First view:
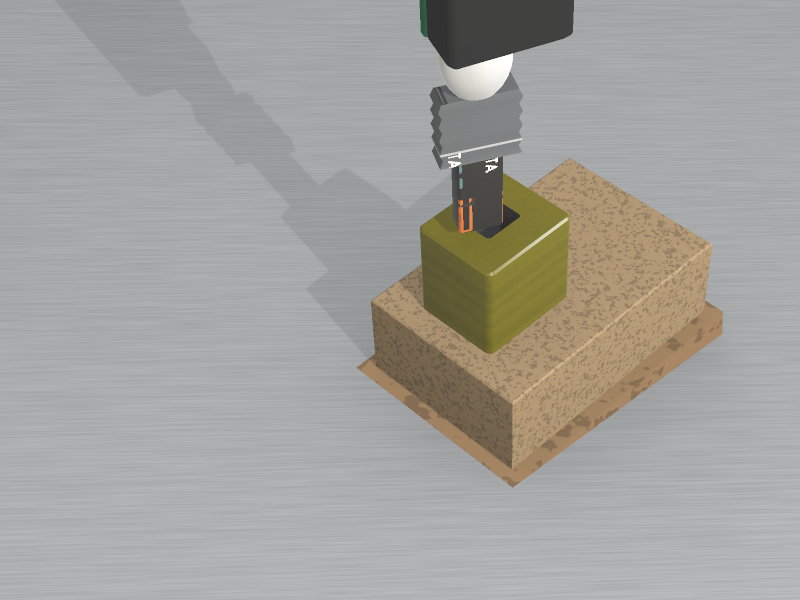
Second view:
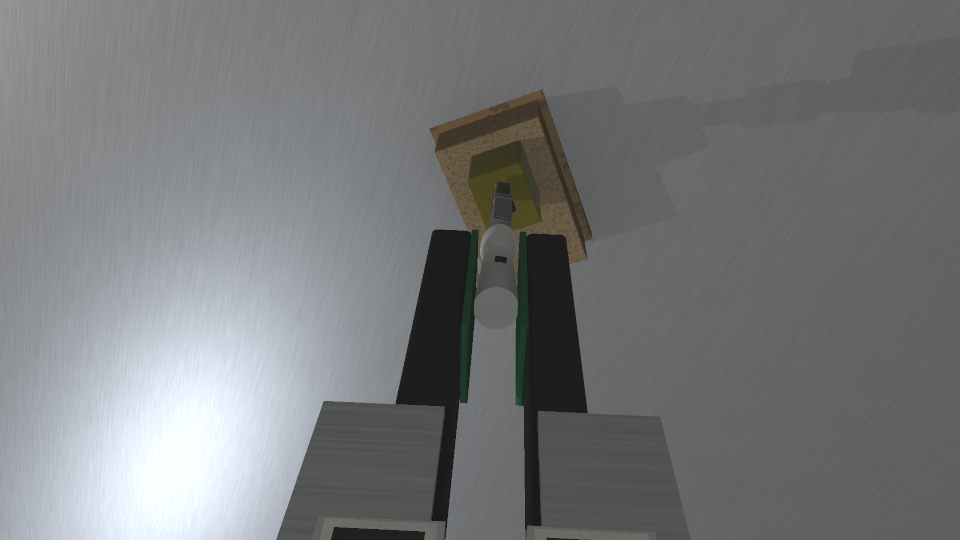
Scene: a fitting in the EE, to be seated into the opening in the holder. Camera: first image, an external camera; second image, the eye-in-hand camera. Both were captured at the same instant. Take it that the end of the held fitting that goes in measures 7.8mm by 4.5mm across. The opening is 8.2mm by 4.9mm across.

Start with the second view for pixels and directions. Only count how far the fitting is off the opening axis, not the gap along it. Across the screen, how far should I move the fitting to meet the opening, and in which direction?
1 mm to the right

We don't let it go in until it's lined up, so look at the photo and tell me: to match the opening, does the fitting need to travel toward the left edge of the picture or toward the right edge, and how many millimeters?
Toward the right edge, 1 mm

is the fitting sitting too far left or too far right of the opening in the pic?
too far left

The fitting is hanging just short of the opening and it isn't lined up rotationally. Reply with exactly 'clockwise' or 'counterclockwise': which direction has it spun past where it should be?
clockwise

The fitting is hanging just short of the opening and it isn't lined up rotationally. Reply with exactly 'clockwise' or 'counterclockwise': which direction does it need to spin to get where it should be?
counterclockwise

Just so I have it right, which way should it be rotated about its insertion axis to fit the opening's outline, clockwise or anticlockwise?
Anticlockwise

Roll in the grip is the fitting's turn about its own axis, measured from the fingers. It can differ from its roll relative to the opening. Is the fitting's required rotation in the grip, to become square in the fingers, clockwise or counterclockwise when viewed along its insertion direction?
Counterclockwise

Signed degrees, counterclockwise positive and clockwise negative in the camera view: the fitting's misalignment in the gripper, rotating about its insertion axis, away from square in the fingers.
-7°

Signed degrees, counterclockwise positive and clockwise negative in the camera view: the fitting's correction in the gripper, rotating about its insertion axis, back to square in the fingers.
7°

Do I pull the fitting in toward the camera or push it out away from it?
Push it out away from the camera, 4 mm.

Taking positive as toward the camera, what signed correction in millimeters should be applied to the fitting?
-4 mm
